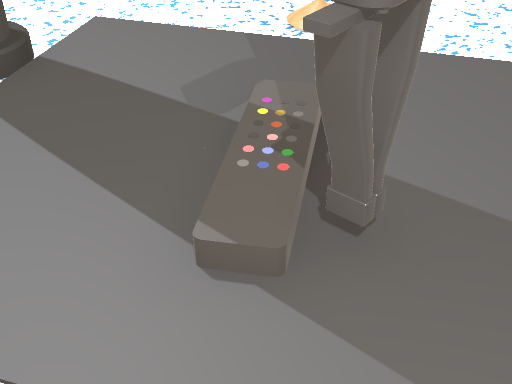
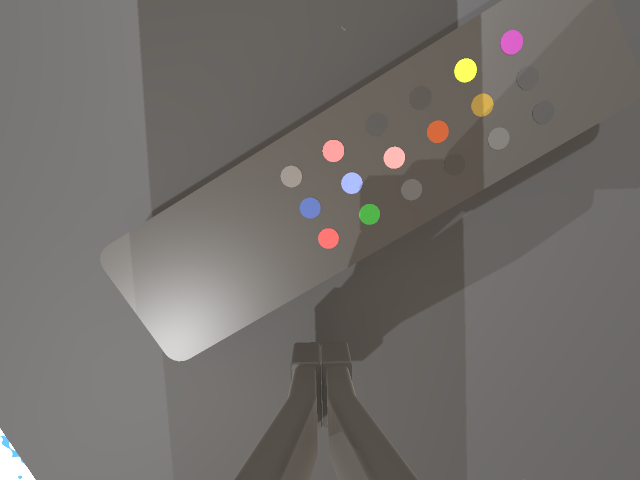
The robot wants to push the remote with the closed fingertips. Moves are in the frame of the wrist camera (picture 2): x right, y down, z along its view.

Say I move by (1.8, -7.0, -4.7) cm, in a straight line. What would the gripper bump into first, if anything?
Nothing

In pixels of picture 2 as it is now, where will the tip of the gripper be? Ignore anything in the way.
(398, 156)

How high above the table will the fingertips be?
5.1 cm
